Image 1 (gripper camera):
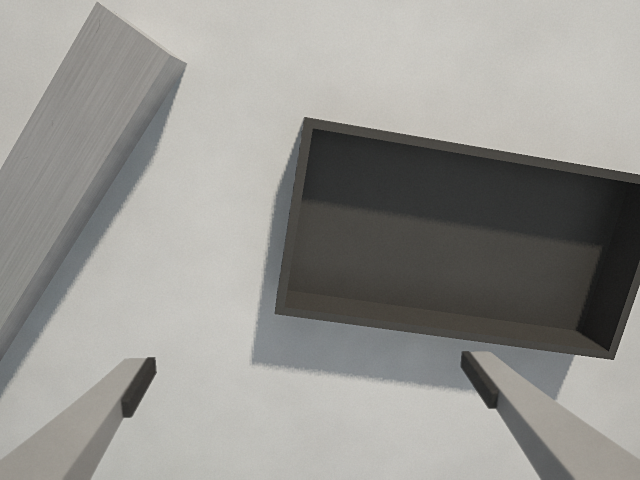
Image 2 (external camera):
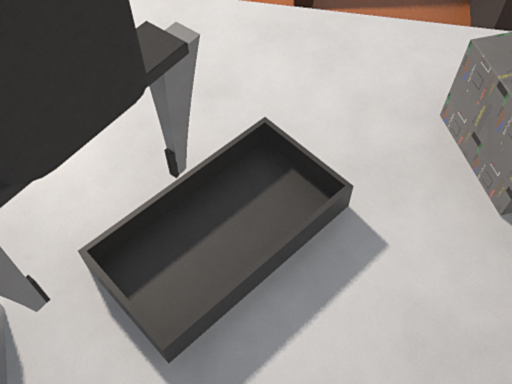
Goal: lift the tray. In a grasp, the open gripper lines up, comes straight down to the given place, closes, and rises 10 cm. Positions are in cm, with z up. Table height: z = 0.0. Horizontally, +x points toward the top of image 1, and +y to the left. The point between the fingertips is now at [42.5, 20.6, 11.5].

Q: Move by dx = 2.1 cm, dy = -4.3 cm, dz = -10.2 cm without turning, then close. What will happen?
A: A finger hits the tray on the way in.

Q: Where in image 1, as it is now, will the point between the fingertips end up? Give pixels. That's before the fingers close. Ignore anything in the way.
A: [396, 210]
